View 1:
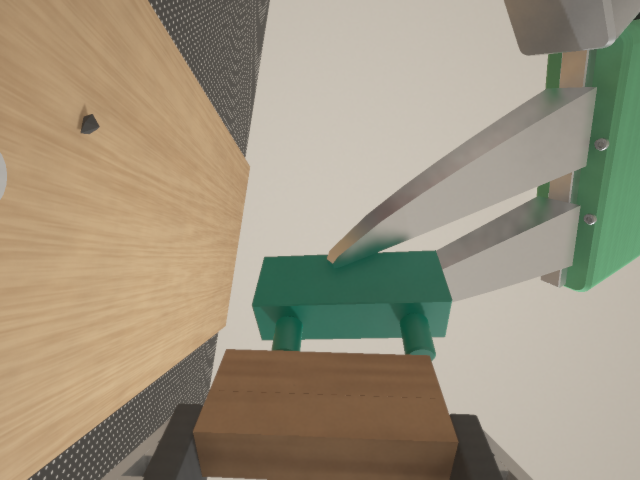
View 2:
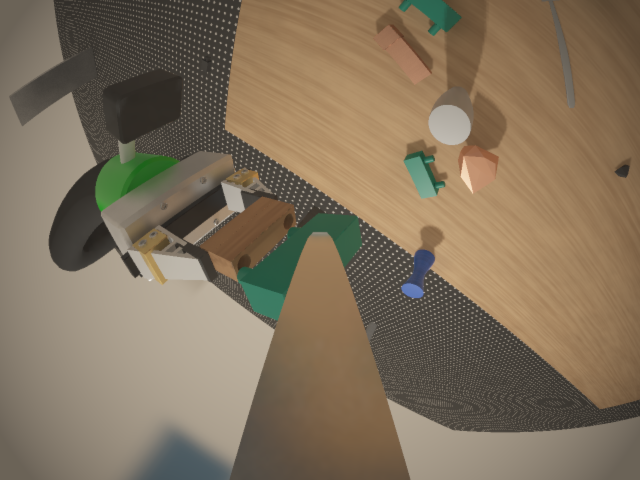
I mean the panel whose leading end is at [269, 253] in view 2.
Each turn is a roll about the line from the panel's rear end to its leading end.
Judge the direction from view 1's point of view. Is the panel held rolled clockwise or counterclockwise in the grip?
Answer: Clockwise

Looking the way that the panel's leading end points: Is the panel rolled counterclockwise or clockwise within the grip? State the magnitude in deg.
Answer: 6° counterclockwise

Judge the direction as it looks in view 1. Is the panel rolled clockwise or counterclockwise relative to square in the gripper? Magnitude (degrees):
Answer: 6° clockwise
